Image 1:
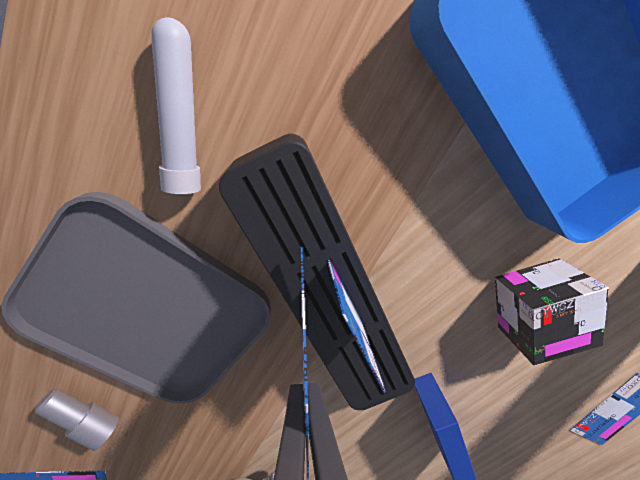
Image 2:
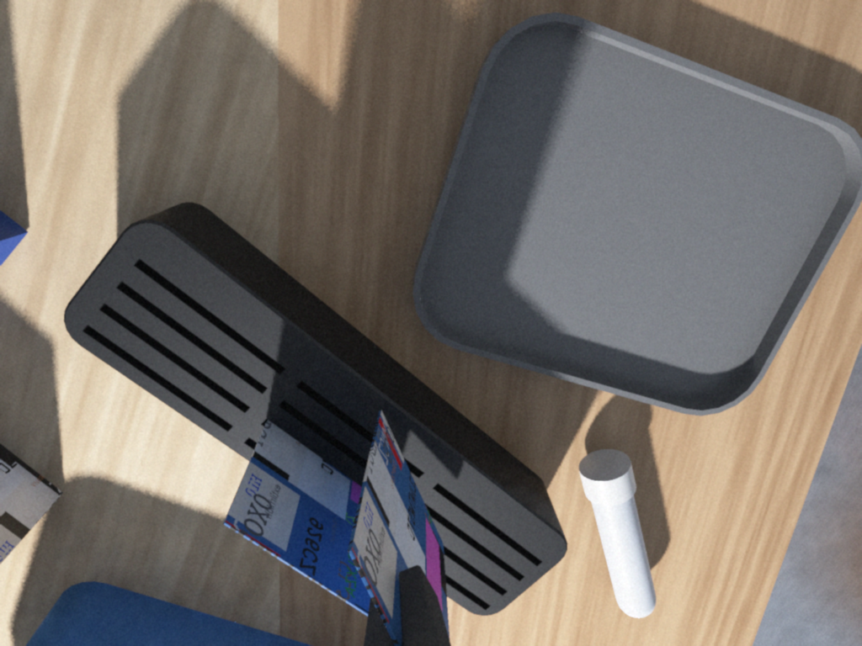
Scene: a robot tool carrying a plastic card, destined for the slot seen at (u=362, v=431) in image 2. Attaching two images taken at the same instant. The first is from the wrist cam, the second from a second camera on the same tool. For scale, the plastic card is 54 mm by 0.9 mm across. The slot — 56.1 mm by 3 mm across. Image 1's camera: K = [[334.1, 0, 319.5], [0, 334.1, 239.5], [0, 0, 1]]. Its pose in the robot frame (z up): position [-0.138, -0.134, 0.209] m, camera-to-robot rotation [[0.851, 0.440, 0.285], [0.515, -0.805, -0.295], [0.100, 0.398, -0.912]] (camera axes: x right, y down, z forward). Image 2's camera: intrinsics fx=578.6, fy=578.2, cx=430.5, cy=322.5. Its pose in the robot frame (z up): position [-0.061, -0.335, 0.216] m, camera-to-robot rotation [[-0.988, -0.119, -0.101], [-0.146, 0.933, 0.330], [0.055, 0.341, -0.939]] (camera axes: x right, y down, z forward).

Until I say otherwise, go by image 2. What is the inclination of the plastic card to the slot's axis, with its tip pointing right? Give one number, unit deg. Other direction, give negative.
2.7
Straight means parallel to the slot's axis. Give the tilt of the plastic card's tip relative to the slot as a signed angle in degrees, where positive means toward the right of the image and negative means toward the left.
+2.7°
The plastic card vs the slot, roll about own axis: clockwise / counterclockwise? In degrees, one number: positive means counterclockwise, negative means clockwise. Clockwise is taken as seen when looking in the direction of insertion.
-24.5
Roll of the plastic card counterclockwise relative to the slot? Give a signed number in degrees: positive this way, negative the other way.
-24.5
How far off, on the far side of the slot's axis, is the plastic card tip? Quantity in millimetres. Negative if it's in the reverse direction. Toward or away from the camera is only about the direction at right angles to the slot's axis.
14
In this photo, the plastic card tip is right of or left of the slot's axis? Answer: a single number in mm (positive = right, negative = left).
18
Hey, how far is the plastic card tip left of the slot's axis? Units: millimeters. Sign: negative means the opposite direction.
-18
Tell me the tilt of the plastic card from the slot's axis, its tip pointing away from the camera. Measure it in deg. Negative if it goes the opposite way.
10.1
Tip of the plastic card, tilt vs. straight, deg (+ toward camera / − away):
-10.1°
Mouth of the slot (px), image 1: (318, 308)
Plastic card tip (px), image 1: (302, 286)
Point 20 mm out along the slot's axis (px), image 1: (321, 329)
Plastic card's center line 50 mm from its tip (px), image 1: (304, 361)
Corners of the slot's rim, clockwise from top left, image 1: (295, 274), (300, 271), (338, 339), (334, 341)
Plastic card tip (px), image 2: (411, 478)
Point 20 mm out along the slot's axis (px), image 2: (358, 463)
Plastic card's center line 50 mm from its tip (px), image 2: (408, 560)
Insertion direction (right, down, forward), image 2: [-0.05, -0.34, 0.94]
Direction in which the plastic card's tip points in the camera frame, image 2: [-0.02, -0.17, 0.99]
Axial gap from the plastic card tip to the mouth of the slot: 7 mm
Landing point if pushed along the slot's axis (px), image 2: (411, 467)
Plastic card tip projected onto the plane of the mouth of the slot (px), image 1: (301, 280)
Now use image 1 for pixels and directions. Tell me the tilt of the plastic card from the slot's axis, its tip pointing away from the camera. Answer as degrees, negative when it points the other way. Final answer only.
-10.0
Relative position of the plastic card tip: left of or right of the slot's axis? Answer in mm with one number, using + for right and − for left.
-8
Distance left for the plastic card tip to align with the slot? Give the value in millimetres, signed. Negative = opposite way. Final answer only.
-8
